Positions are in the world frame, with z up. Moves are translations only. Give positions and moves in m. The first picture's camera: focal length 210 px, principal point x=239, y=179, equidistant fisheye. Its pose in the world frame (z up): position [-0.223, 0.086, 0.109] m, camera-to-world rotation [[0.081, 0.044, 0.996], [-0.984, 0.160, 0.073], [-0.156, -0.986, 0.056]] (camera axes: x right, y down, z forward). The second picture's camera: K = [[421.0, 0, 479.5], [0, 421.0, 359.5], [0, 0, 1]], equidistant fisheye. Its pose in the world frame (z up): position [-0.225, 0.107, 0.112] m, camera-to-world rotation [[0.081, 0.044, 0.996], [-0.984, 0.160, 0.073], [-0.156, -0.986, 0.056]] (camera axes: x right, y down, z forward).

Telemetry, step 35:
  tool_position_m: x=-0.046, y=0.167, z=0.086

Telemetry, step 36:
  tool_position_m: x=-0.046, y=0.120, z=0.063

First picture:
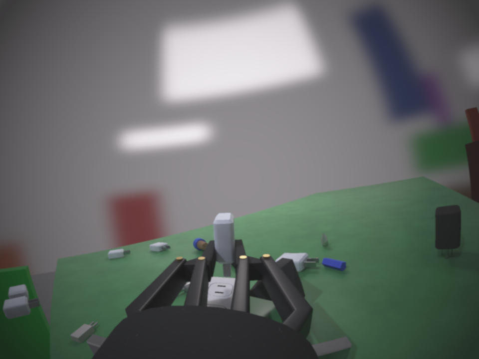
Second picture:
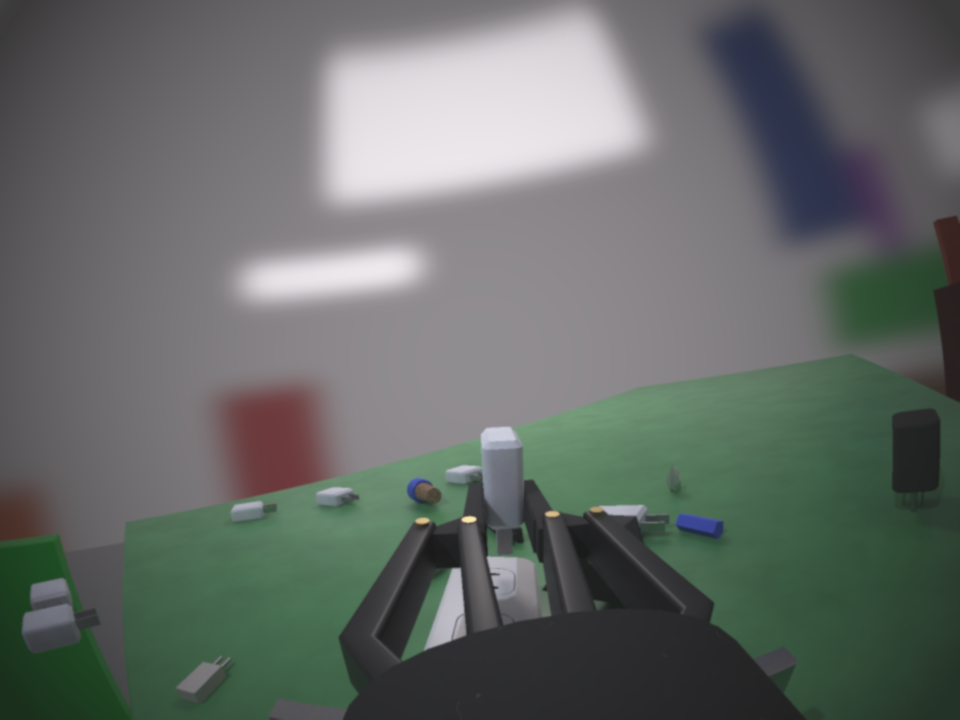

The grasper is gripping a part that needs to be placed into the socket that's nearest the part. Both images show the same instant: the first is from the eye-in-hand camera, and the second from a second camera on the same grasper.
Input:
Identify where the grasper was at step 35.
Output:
x=-0.046, y=0.167, z=0.086
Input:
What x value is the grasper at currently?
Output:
-0.046
